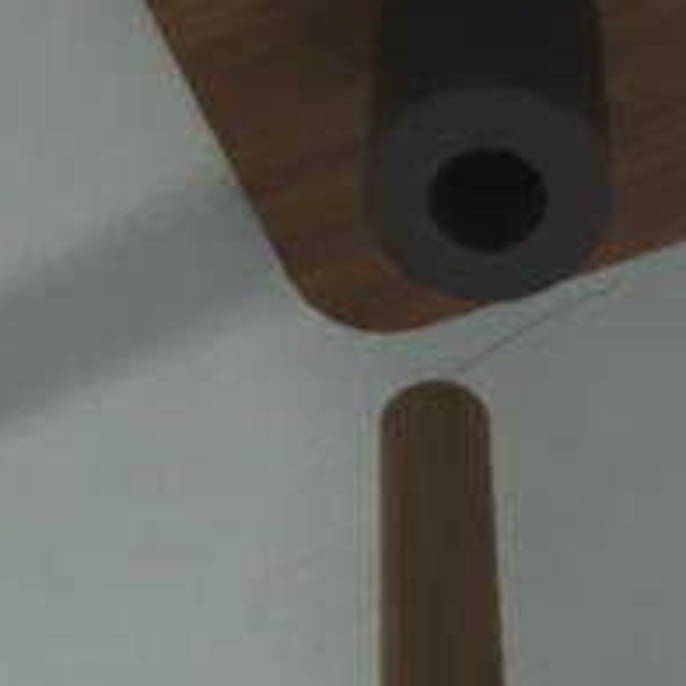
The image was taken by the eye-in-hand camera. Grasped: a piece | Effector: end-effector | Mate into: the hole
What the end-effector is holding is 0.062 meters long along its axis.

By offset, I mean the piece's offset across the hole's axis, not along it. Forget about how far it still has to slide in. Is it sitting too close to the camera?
Yes

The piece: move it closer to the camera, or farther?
Farther

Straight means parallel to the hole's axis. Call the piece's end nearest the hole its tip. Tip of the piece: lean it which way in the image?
Right

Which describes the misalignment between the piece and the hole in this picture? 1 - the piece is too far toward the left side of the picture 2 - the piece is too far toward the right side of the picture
1
